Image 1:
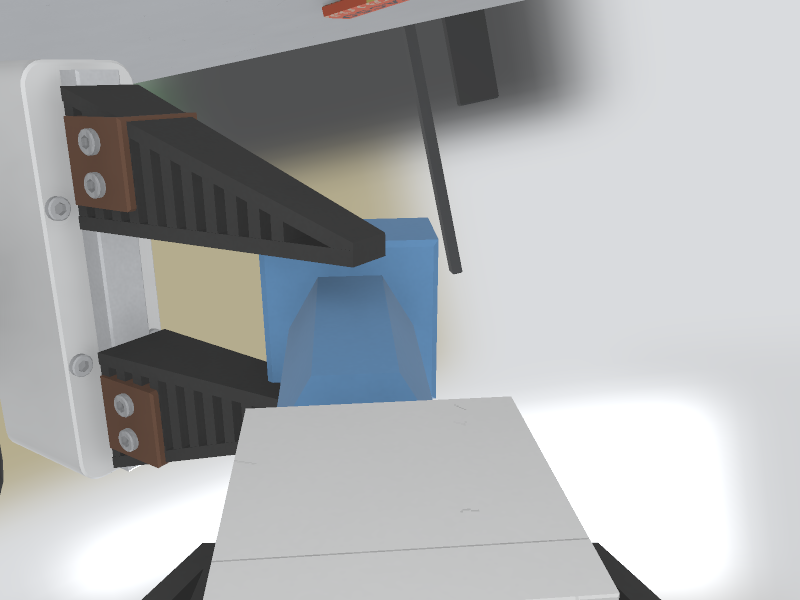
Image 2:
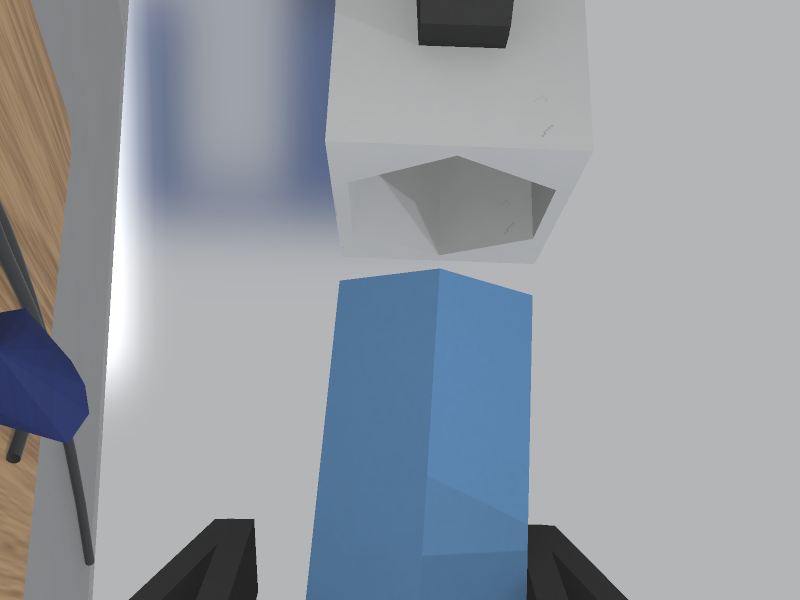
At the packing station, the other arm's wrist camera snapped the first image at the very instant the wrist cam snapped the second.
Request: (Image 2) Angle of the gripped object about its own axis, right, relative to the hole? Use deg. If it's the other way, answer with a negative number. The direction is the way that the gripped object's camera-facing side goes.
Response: 0
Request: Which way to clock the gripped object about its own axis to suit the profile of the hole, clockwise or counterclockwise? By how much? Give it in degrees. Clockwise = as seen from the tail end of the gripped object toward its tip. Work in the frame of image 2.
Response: 0°
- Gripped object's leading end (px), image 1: (357, 440)
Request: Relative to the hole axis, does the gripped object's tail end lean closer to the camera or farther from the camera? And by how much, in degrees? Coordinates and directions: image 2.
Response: 1° farther
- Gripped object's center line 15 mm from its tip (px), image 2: (423, 442)
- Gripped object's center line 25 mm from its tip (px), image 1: (353, 360)
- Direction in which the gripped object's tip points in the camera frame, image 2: [0.08, -0.95, 0.31]
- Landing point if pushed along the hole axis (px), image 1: (361, 492)
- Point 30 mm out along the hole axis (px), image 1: (367, 393)
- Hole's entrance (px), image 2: (446, 212)
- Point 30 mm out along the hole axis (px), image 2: (443, 471)
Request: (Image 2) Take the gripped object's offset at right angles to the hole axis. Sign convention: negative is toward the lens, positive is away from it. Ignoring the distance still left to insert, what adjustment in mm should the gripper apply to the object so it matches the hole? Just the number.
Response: 2.4
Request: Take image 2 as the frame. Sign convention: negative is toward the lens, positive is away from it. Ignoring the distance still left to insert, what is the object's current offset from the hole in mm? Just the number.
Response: -2.4
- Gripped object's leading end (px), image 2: (432, 304)
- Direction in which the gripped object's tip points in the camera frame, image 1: [0.07, 0.36, -0.93]
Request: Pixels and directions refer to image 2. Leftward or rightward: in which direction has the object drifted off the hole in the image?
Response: Leftward
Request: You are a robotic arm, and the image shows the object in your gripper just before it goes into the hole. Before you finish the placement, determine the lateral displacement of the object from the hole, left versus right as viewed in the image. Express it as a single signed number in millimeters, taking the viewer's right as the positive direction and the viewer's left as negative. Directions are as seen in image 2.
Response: -1.5 mm
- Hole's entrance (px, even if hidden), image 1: (381, 503)
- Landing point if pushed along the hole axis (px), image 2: (434, 203)
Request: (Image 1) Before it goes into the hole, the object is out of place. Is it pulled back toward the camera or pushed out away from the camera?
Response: Pulled back
